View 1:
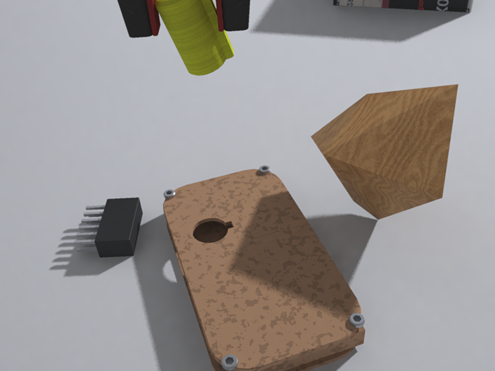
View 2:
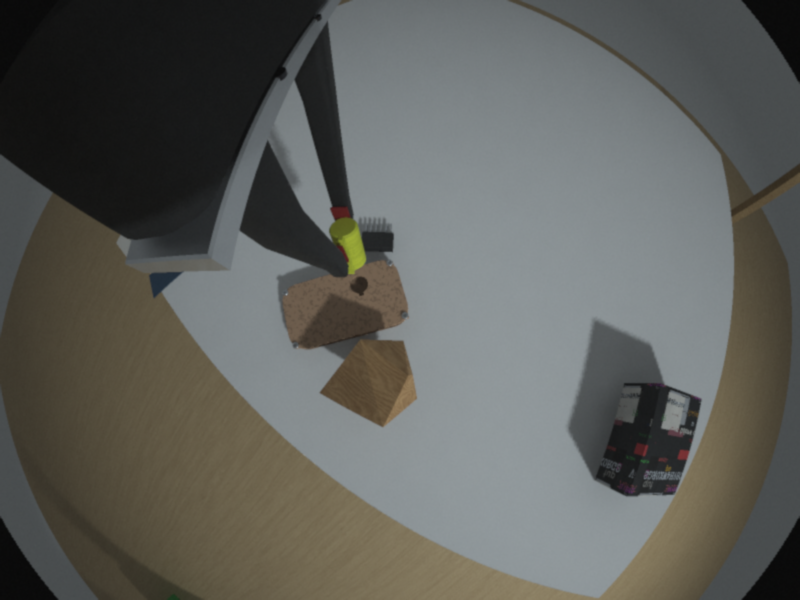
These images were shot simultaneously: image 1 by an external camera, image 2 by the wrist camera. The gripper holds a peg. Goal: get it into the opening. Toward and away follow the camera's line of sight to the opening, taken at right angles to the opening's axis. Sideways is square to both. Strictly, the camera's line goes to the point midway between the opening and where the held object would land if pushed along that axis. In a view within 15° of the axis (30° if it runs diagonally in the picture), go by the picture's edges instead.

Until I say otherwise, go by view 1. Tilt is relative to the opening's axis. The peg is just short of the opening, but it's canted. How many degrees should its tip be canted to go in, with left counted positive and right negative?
+16.7°
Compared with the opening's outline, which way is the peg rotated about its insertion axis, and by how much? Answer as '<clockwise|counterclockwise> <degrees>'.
clockwise 17.3
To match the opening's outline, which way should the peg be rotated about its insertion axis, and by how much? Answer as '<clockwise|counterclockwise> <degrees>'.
counterclockwise 17.3
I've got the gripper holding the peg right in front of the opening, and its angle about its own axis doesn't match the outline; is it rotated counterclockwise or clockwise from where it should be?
It's rotated 17.3° clockwise from where it should be.
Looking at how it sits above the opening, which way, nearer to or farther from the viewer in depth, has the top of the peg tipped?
Toward the viewer
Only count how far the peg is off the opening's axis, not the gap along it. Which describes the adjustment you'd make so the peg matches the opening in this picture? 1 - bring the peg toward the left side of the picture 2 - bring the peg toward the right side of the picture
1
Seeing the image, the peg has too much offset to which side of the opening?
The right
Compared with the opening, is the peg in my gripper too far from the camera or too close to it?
It's too far from the camera.
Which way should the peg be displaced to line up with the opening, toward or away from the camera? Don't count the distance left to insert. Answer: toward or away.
toward
